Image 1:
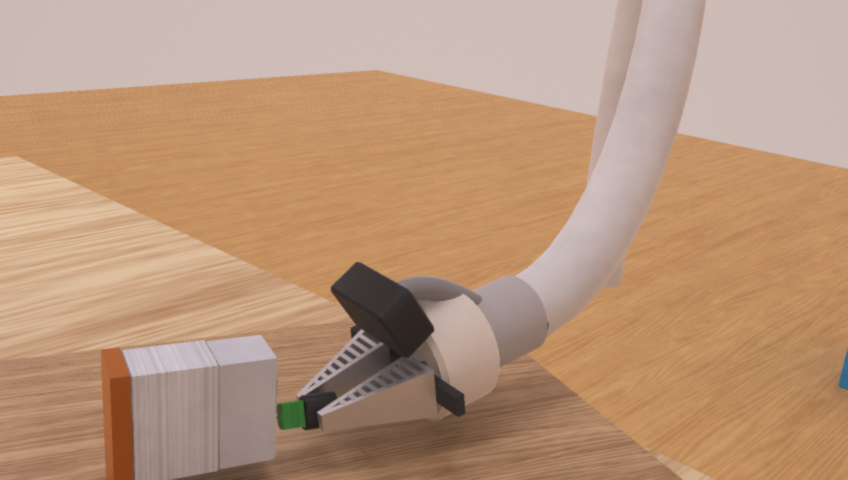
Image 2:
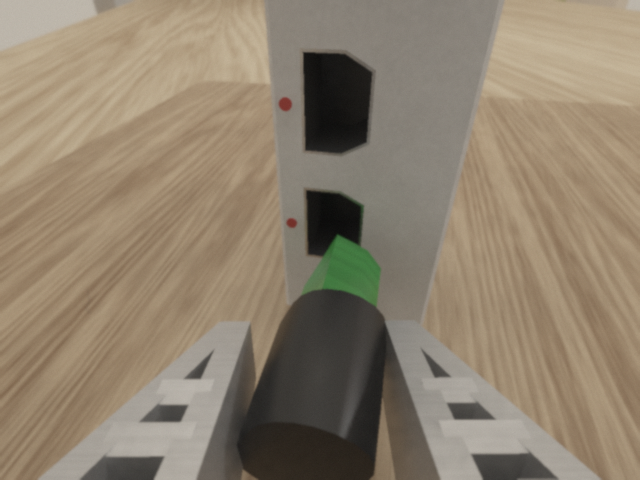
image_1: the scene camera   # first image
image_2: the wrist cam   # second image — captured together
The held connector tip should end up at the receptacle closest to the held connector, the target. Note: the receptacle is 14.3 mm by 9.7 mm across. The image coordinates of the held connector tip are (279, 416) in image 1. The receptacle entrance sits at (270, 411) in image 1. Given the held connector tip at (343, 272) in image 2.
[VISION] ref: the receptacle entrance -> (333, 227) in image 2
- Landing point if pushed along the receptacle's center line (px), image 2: (348, 253)
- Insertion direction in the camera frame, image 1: [-0.90, 0.07, -0.43]

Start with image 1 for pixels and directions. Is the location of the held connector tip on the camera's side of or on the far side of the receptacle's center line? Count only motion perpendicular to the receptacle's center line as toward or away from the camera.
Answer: Far side

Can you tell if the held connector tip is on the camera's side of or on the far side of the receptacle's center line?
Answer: Far side
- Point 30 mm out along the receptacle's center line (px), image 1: (324, 403)

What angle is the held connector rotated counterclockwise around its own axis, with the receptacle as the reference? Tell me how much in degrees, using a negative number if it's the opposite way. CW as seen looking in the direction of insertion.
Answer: -25
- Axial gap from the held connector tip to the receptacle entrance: 5.6 mm

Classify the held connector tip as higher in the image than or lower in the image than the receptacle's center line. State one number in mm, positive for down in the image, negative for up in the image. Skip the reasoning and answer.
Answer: 3.3
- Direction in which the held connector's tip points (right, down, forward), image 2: [0.20, -0.60, 0.78]
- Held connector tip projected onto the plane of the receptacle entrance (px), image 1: (269, 418)
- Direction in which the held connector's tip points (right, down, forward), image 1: [-0.90, 0.06, -0.43]
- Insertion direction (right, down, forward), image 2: [0.20, -0.59, 0.78]
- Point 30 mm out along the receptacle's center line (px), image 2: (288, 371)
